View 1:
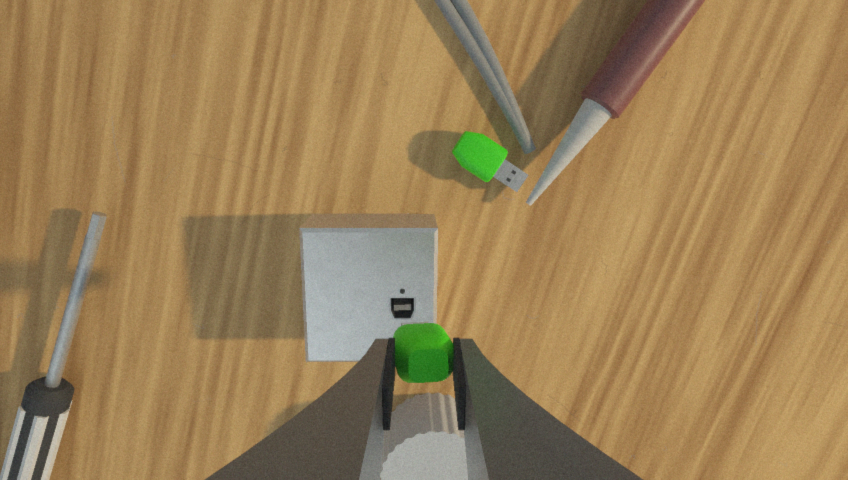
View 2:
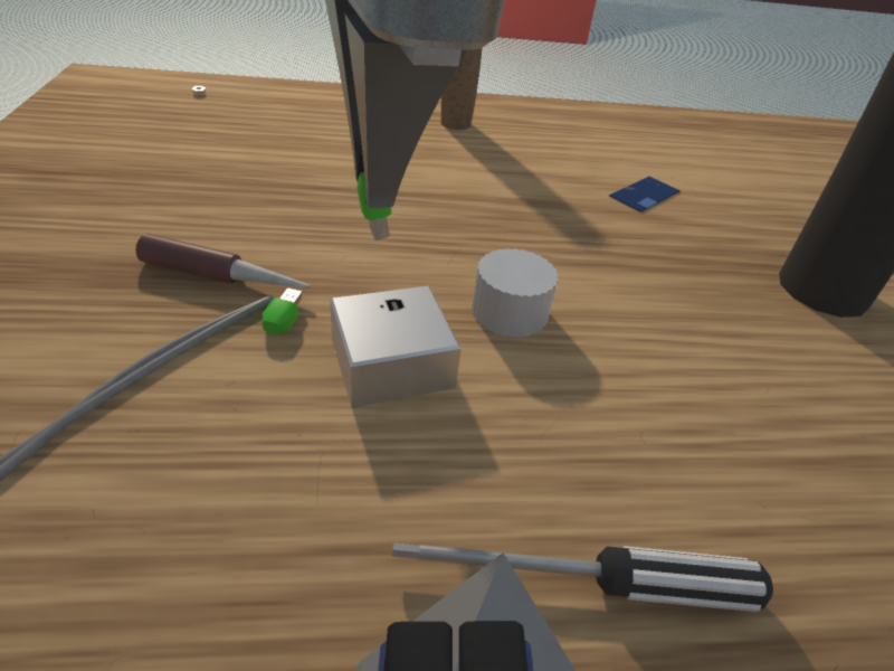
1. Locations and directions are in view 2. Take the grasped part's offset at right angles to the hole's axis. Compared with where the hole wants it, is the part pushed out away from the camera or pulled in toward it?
Pushed out
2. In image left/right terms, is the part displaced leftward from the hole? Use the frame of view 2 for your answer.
Yes
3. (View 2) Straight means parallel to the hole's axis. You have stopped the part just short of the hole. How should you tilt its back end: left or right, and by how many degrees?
Right, 10°
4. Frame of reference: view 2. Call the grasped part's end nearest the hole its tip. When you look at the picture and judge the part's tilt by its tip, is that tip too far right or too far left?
The tip is too far right.
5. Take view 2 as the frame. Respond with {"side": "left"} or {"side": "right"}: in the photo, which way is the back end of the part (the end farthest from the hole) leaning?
{"side": "left"}
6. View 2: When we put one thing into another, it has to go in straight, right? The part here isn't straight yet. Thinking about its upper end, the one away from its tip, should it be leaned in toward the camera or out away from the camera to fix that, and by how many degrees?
In toward the camera, 3 degrees.
